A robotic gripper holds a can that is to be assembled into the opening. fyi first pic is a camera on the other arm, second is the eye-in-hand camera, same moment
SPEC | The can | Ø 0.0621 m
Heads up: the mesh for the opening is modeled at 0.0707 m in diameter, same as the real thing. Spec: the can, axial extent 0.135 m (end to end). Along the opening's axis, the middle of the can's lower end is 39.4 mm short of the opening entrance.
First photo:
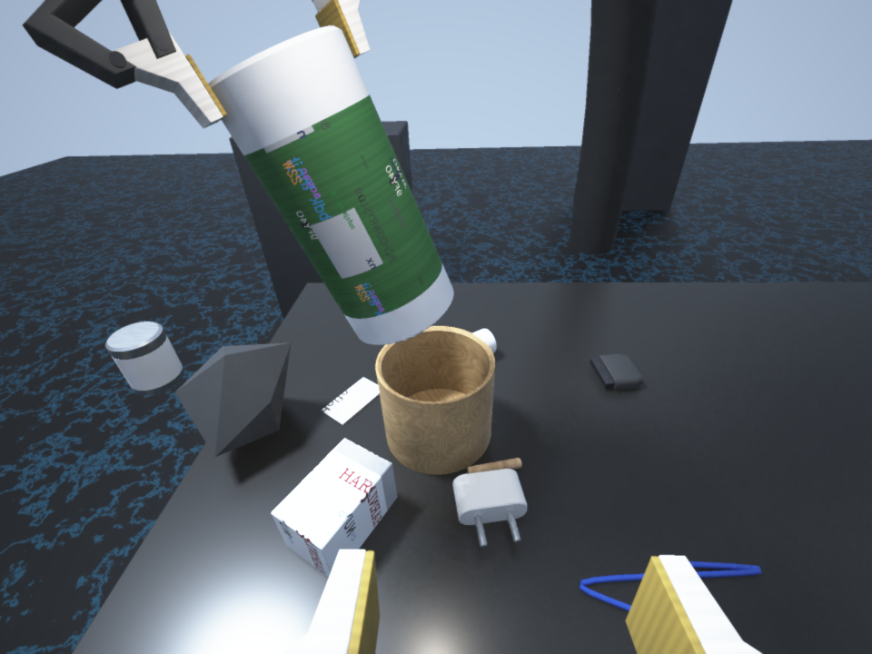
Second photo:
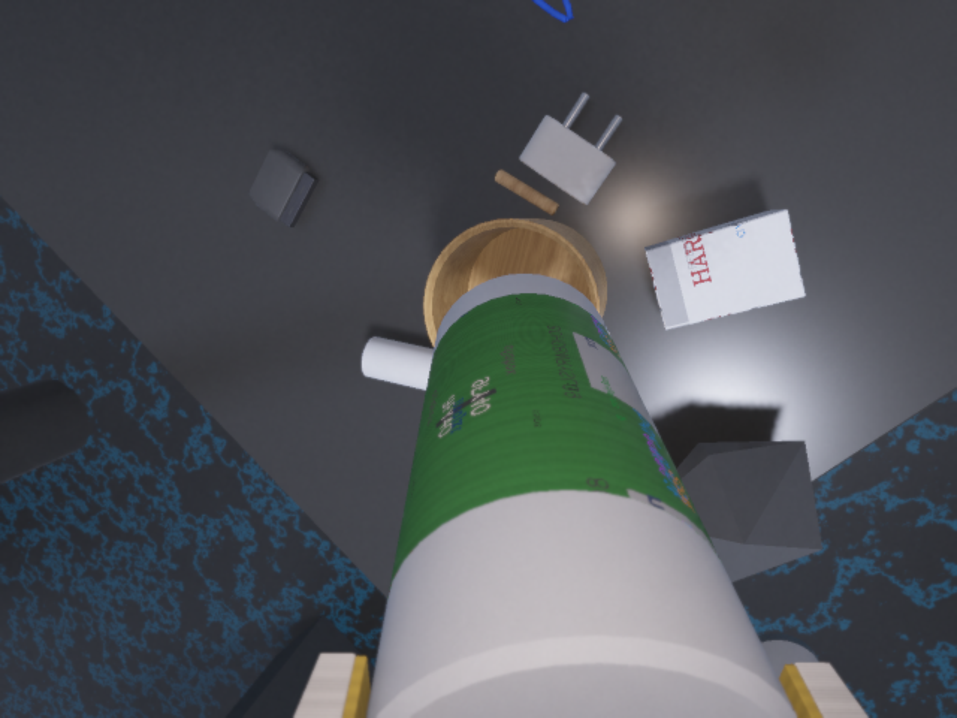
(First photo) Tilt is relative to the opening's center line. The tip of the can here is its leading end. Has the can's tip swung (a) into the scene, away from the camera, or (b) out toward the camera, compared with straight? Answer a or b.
b
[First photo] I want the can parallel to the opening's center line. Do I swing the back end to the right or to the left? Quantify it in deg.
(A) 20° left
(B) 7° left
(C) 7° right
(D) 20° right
D
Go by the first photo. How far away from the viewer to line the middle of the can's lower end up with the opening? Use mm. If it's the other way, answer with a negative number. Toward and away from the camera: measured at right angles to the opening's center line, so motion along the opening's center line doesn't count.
+1
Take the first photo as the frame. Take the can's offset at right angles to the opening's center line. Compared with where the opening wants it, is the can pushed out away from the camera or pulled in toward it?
Pulled in
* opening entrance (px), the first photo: (435, 360)
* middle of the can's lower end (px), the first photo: (405, 311)
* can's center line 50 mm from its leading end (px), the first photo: (366, 237)
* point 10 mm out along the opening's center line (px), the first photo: (434, 347)
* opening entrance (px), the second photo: (507, 311)
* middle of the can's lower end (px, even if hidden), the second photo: (520, 354)
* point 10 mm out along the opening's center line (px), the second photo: (502, 315)
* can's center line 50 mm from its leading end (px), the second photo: (531, 436)
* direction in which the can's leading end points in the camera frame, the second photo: [0.01, -0.46, 0.89]
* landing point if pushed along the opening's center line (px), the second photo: (538, 333)
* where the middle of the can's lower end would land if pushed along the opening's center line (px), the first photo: (410, 363)
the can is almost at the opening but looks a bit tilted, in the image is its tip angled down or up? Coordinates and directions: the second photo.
its tip is angled up.
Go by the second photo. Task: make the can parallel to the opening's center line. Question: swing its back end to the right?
no
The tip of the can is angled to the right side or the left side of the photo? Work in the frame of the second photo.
It is angled to the left side.
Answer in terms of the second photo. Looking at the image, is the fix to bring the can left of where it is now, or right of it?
The fix is to bring it left.
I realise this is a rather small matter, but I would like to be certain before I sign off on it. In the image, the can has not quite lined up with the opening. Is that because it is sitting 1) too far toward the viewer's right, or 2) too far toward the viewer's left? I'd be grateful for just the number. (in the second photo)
1
